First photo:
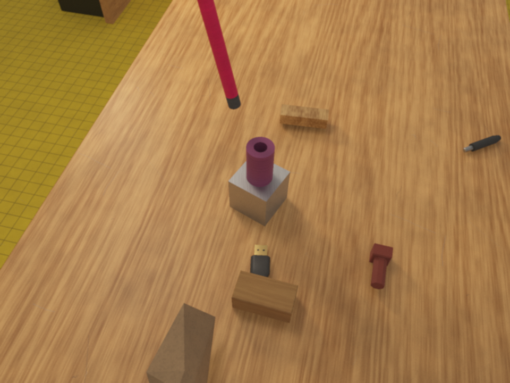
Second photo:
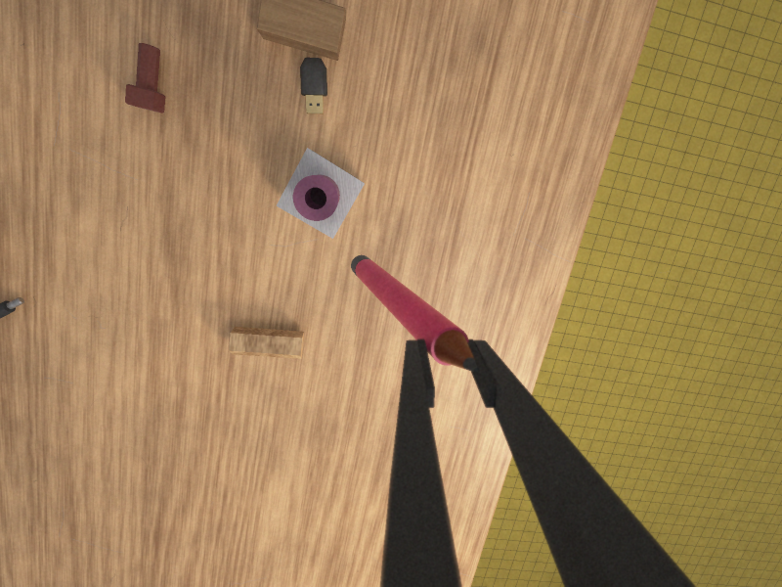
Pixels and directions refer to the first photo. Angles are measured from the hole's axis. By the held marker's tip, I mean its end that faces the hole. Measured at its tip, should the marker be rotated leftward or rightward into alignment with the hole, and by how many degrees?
Leftward, 10.5°
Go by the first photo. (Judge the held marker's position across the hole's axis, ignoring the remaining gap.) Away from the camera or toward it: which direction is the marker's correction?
Toward the camera.
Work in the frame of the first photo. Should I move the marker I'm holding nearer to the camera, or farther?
I should move it nearer.
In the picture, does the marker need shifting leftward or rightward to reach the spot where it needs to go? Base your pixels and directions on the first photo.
It needs shifting rightward.
